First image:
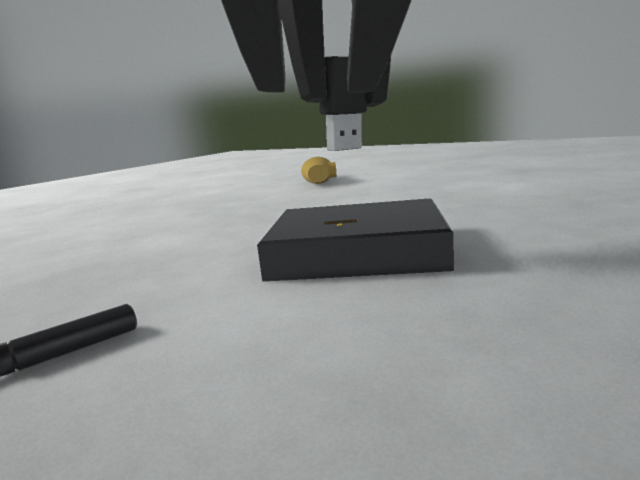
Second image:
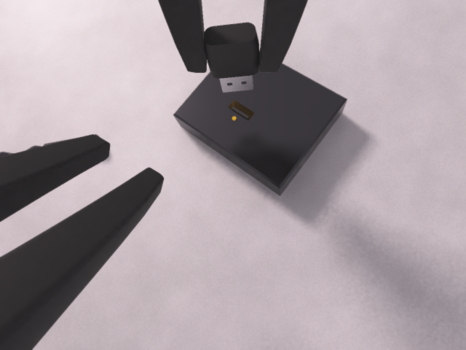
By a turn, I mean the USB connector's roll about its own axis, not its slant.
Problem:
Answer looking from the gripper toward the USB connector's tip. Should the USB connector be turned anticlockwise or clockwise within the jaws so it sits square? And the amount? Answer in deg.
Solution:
clockwise, 3 degrees
